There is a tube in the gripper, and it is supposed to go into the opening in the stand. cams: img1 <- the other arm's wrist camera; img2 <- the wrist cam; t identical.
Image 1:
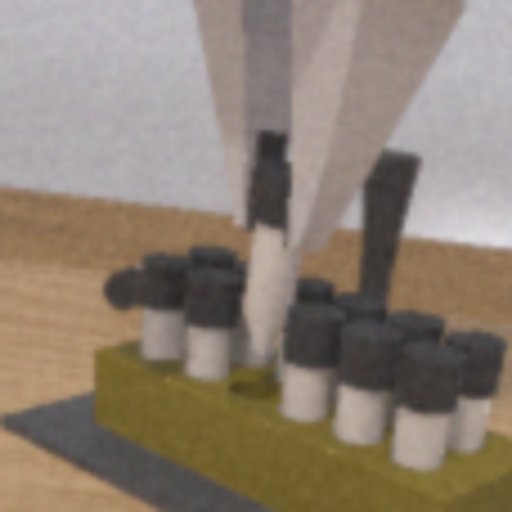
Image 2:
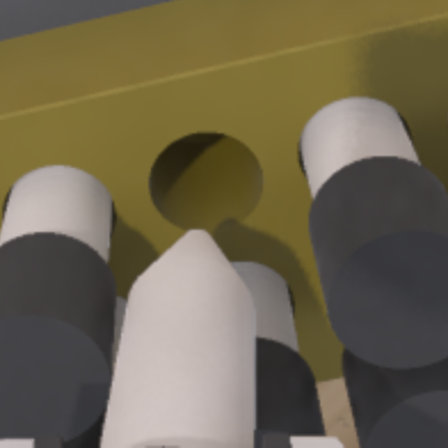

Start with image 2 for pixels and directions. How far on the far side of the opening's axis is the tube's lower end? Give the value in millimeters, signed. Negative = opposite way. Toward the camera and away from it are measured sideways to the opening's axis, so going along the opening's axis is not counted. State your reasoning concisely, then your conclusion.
Image 2: tip at (197,241), opening at (206,183)
Image 1: tip at (261,351), opening at (254,390)
Let g be the gap along the axis, d the offset away from image 2's camera, and s the offset to the right in image 2
s ≈ -1.5 mm
In image 2 it looks 6.3 mm out along the axis: 0.53 g + 0.85 d + 0.01 s = 6.3
In image 1 it looks 10.9 mm out along the axis: 0.94 g + 0.22 d + 0.27 s = 10.9
Solving: g = 12.0 mm, d = -0.1 mm
Answer: -0.1
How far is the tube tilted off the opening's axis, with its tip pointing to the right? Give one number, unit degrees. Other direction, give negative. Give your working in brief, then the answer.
Tip at (197,241)
20 mm back along its center line: (185,368)
If it were straight, that would be at (204,368)
The difference has a component of 19.1 px to the left
At about 10.43 px/mm, that's 19.1 / 10.43 = 1.8 mm
Its tail end leans asin(1.8 / 20) = 5° that way, so its tip points to the right
Answer: 5
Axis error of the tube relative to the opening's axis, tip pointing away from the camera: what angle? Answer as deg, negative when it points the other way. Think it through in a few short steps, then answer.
Tip at (197,241)
20 mm back along its center line: (185,368)
If it were straight, that would be at (204,368)
The difference has a component of 0.1 px nearer to the camera
At about 8.69 px/mm, that's 0.1 / 8.69 = 0.0 mm
Its tail end leans asin(0.0 / 20) = 0° that way
Answer: 0
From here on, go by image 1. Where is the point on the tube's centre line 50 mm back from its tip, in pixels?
(289,173)
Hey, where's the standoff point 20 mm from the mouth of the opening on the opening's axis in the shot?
(260,322)
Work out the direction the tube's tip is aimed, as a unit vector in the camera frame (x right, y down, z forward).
[-0.15, 0.83, 0.54]
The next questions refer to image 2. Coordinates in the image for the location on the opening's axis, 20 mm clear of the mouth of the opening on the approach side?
(213,286)
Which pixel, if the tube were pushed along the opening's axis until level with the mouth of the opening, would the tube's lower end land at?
(194,183)
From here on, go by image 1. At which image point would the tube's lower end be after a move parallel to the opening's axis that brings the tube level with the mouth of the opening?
(257,391)
